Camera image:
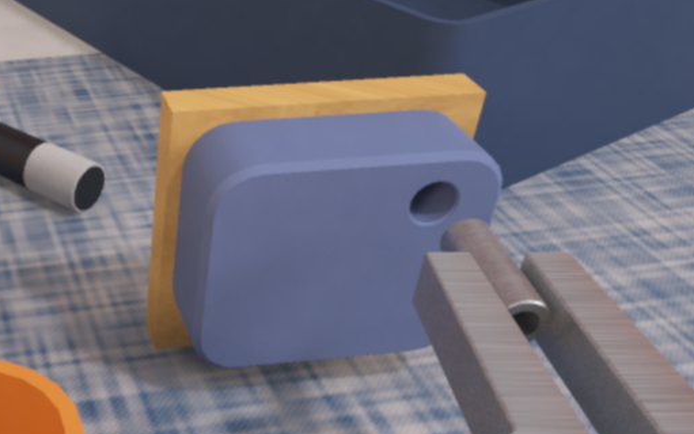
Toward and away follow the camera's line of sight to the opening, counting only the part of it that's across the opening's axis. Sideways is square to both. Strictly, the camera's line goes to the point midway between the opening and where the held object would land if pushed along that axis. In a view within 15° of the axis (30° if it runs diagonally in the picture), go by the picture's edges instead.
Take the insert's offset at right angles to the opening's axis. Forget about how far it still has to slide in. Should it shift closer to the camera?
No

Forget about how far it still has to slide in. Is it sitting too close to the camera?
Yes

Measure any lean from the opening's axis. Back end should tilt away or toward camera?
away

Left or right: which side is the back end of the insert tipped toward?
Left

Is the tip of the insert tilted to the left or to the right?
The tip is tilted to the right.
